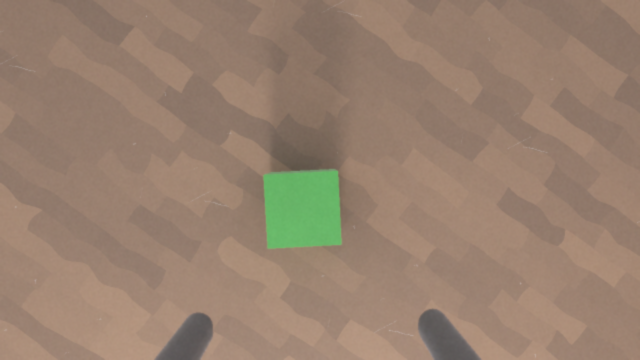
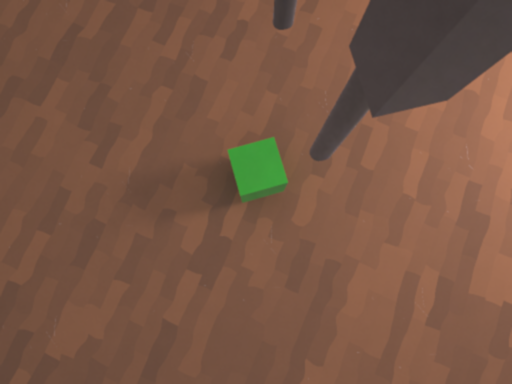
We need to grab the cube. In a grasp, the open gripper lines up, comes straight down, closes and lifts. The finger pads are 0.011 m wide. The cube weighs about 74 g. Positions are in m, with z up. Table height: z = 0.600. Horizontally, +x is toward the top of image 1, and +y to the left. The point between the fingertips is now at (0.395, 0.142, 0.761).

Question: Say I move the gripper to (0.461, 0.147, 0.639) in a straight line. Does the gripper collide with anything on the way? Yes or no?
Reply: No
